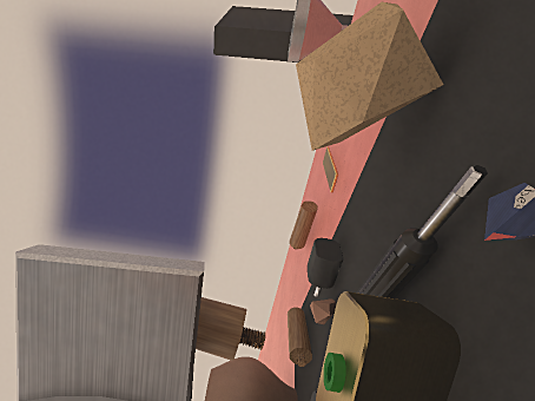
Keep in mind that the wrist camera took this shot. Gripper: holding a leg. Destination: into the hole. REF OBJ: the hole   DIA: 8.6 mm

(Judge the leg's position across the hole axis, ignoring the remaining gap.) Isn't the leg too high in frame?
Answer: Yes

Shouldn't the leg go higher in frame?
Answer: No

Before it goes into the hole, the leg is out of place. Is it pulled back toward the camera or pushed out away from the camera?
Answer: Pulled back

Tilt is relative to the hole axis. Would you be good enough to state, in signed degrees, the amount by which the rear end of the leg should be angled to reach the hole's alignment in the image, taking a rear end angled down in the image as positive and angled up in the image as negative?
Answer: +6.1°

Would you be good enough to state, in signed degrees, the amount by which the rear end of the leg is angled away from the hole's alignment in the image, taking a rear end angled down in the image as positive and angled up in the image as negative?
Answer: -6.1°

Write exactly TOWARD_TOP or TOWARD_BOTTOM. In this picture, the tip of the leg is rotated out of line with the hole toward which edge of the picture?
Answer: TOWARD_BOTTOM
